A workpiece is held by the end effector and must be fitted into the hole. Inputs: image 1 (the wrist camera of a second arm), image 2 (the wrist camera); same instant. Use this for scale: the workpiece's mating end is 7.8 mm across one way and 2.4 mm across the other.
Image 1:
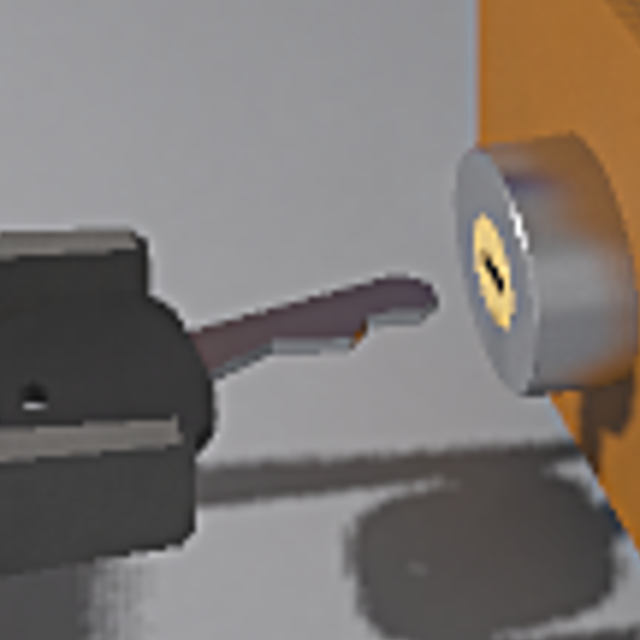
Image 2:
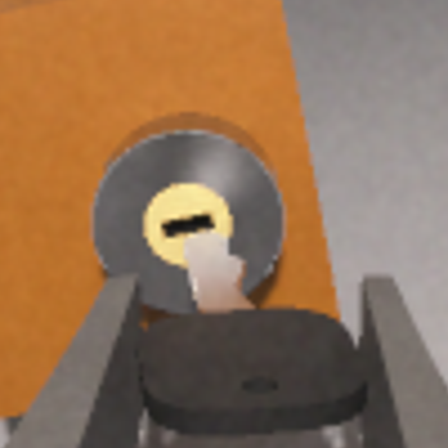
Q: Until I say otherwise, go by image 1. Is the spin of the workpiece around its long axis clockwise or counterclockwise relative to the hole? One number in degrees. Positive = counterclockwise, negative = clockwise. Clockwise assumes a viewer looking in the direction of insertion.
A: -11
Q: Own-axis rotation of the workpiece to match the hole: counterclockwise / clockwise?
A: counterclockwise
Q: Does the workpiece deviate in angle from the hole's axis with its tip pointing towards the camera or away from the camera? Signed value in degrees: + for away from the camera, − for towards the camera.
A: 3
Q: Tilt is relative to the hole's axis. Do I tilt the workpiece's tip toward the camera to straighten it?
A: Yes.
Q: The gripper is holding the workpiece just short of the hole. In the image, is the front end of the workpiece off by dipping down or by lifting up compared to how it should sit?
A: up
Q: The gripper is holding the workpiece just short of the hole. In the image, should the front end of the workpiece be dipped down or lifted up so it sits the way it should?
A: down
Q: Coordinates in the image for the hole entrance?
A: (493, 271)
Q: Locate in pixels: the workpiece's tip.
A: (433, 296)
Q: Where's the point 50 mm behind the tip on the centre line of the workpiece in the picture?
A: (45, 402)
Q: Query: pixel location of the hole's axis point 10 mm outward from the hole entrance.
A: (414, 283)
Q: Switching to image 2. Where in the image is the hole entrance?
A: (187, 225)
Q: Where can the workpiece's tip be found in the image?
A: (206, 238)
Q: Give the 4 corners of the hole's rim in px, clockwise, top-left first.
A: (160, 222), (211, 211), (215, 228), (164, 238)
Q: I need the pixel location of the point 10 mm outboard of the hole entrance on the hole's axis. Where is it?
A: (186, 245)
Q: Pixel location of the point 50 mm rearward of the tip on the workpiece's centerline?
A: (258, 392)
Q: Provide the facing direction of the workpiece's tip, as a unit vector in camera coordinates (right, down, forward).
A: [-0.17, -0.44, 0.88]
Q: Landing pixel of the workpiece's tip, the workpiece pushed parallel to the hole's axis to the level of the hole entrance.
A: (206, 221)
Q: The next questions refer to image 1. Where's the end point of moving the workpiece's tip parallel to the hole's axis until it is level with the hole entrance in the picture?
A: (501, 286)
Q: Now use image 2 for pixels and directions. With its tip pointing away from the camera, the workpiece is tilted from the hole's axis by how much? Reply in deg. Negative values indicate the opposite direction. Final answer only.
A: -2
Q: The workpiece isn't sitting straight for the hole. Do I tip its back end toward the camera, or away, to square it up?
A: Toward
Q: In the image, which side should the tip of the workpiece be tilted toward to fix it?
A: Right
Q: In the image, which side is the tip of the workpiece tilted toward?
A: Left
